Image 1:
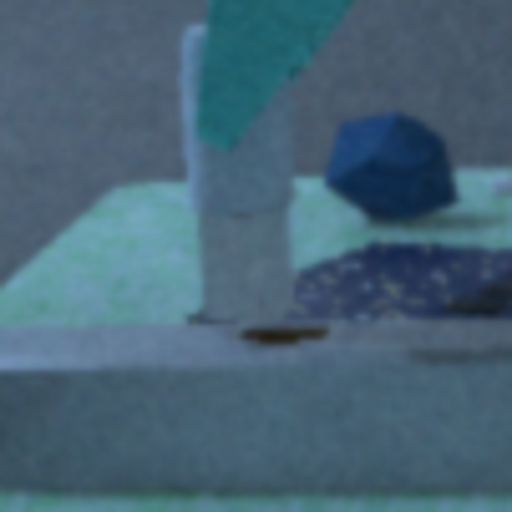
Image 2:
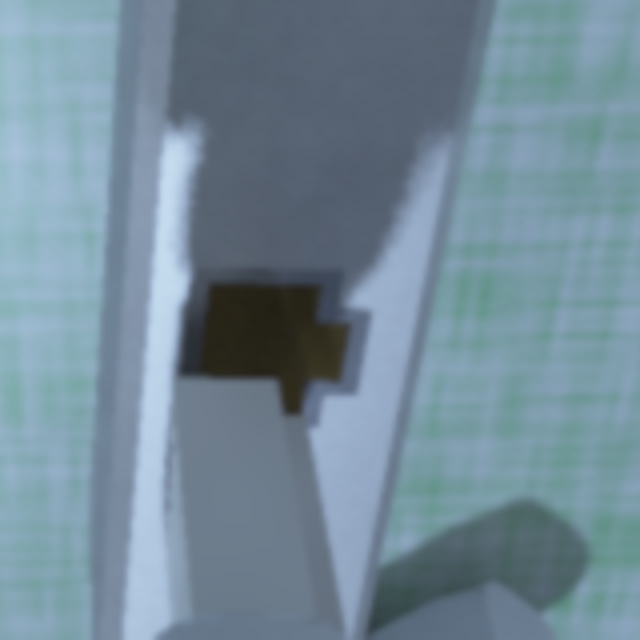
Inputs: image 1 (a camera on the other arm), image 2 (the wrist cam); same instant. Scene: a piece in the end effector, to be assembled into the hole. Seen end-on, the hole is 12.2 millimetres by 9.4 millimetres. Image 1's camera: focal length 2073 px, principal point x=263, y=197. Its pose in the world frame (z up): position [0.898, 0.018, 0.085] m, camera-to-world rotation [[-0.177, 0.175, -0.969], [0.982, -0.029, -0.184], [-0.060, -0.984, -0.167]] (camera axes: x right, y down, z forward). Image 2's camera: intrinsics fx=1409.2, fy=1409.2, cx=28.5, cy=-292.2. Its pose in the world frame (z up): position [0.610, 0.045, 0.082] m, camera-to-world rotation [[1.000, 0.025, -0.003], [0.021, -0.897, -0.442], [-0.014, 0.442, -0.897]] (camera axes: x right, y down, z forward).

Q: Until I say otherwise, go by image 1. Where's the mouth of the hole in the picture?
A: x=284, y=334
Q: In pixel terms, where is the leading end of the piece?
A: x=250, y=312
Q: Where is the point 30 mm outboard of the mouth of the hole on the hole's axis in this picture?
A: x=271, y=117
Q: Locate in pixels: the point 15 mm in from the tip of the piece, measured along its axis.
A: x=243, y=206
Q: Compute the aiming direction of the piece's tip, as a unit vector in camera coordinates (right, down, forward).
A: [0.06, 0.98, 0.17]
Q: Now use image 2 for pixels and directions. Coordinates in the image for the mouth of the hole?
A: x=256, y=350
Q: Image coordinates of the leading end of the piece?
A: x=217, y=438
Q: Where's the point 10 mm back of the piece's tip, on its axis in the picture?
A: x=235, y=594
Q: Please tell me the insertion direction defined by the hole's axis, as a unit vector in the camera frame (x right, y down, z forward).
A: [0.01, -0.44, 0.90]
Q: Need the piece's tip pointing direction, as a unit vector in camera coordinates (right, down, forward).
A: [0.01, -0.44, 0.90]
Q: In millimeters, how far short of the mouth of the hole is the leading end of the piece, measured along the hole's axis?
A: 2.5 mm
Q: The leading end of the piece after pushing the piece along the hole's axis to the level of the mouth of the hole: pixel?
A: x=212, y=403
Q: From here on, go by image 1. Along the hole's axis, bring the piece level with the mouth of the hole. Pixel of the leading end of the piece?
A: x=251, y=330
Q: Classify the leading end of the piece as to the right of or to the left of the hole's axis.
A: Left
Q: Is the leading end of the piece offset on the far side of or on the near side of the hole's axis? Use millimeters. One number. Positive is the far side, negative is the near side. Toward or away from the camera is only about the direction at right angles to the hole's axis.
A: 3.3
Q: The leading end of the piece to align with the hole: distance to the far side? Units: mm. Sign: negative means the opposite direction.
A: -3.3
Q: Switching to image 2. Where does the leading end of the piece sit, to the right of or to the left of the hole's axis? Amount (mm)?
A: Left, 3.3 mm
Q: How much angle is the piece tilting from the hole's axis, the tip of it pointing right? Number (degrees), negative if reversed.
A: 0.0
